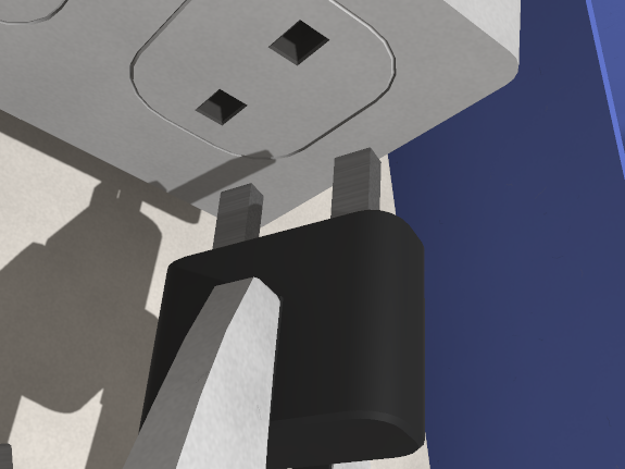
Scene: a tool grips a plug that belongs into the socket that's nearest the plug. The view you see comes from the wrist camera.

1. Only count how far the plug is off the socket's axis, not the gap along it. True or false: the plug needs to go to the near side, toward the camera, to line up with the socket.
True
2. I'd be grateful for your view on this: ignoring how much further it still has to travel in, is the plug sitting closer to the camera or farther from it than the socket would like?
farther
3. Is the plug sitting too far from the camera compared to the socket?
Yes
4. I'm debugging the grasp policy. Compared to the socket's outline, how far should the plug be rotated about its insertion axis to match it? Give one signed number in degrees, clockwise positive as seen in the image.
-22°
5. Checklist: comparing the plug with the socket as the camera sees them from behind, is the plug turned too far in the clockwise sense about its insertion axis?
Yes
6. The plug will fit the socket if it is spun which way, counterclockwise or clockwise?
counterclockwise
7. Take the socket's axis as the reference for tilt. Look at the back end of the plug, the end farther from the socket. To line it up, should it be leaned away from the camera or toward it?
Away
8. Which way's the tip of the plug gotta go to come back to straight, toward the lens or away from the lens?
Toward
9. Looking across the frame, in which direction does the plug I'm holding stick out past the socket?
To the right.
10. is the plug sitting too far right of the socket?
yes
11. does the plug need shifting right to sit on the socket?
no
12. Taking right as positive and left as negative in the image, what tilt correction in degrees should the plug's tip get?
3°
